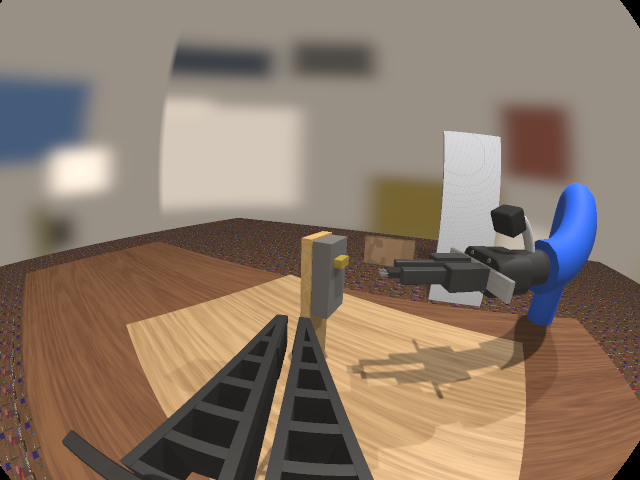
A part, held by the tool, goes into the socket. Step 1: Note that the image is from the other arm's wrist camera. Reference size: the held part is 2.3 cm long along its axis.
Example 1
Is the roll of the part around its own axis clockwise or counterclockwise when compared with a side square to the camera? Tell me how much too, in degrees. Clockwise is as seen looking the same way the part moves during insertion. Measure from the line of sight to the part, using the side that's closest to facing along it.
Hard to tell from this view: somewhere between 4° clockwise and 29° counterclockwise. A closer look or another angle would help.
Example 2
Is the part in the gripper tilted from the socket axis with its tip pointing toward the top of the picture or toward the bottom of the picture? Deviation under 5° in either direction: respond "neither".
Down
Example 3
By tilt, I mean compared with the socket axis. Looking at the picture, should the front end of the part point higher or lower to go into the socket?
higher
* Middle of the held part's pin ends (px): (379, 272)
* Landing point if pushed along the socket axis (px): (345, 266)
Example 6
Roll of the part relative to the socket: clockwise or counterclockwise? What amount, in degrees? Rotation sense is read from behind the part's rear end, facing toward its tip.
Can't tell exactly from this view: probably between 6° clockwise and 28° counterclockwise. I'd look again from closer, or from another side.
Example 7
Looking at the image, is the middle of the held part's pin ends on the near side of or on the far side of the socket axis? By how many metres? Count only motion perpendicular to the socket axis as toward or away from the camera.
Unclear from this view: somewhere between 0.0010 m to the near side and 0.0120 m to the far side. I'd look again from closer, or from another side.
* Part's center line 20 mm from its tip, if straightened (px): (399, 276)
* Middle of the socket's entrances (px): (345, 262)
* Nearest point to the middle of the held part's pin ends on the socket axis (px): (380, 268)
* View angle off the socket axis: 71°
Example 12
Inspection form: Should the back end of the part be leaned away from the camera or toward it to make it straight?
The back end should be leaned 23° toward the camera.
